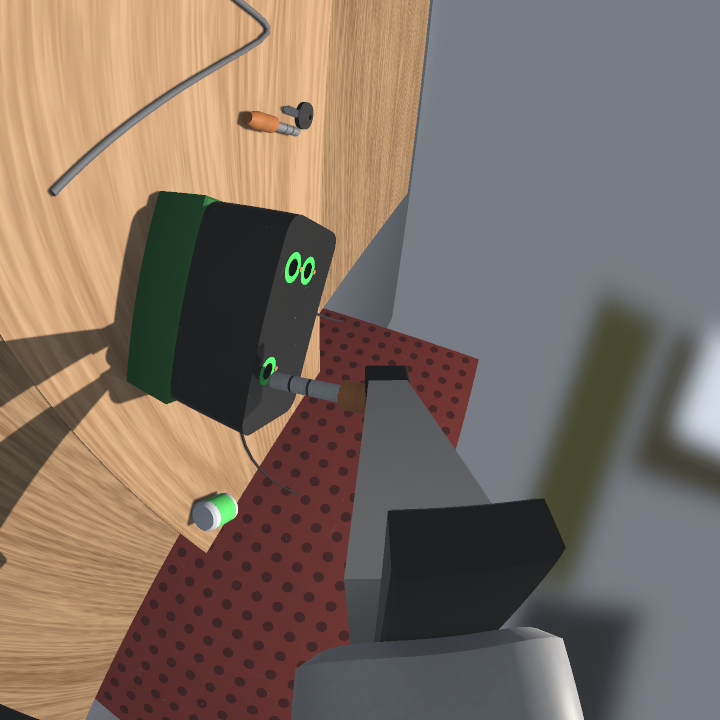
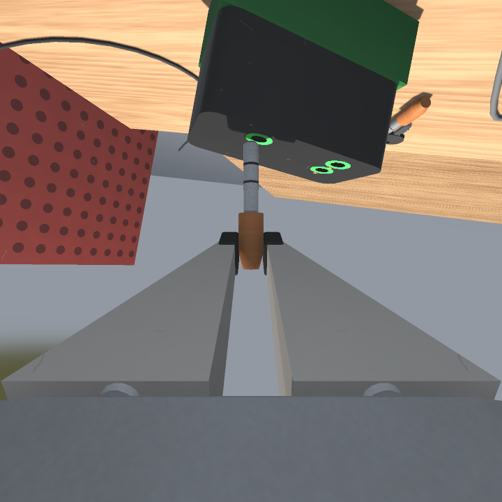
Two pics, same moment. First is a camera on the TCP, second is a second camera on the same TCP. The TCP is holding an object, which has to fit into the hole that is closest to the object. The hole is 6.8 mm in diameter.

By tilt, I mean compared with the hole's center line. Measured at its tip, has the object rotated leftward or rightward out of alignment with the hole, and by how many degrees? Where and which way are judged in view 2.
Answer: Leftward, 11°
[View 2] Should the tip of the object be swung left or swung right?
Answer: It should be swung right.
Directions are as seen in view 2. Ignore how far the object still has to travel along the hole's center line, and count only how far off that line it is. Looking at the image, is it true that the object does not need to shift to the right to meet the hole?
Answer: No
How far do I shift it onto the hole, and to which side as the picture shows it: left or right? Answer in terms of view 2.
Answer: 3.1 mm to the right
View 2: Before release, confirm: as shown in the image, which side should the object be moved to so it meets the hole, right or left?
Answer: Right
